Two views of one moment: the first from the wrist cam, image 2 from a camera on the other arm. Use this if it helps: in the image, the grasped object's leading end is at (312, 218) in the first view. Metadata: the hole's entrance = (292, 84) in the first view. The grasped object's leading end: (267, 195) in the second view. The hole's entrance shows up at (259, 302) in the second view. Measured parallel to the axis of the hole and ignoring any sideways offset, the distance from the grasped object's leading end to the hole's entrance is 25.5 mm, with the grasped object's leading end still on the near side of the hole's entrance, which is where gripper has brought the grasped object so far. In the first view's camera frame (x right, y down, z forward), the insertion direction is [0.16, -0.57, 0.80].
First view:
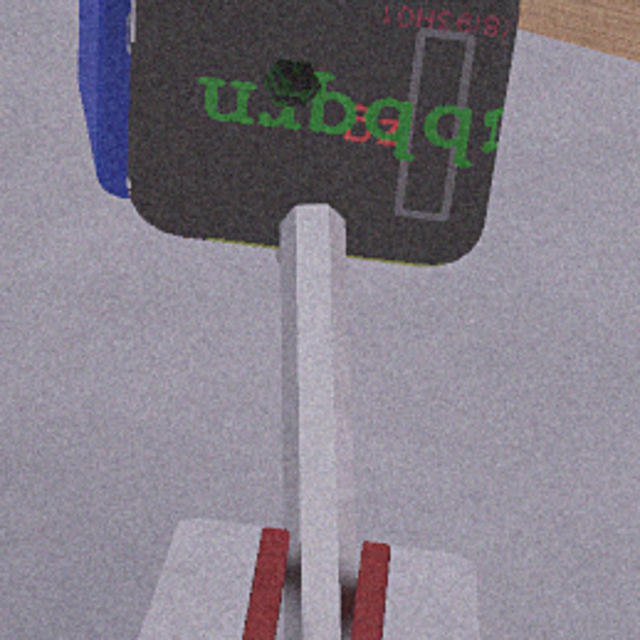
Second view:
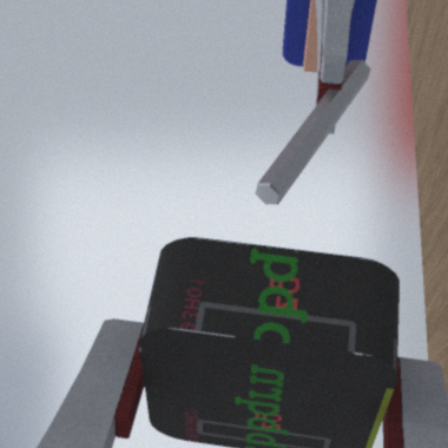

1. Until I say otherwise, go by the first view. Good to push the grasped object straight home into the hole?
No. Tilt the grasped object's rear end 10 deg to the left and 19 deg nearer to the camera, pivoting on its tip. Roll it 5 deg clockwise, as seen from its rear end. Shift the grasped object 4.3 mm to the left and 1.9 mm further from the camera. Then push it straight in.
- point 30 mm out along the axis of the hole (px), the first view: (253, 256)
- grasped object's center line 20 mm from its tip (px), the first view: (317, 421)
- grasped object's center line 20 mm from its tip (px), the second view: (311, 134)
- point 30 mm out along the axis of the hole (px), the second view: (279, 160)
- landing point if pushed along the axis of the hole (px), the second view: (249, 315)
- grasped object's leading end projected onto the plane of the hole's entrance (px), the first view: (339, 75)
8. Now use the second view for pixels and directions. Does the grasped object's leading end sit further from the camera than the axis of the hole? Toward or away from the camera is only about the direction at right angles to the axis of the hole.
yes
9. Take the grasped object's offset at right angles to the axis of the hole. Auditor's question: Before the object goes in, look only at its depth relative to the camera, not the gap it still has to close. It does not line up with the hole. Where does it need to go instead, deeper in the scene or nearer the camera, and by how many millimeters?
Nearer the camera, 4.5 mm
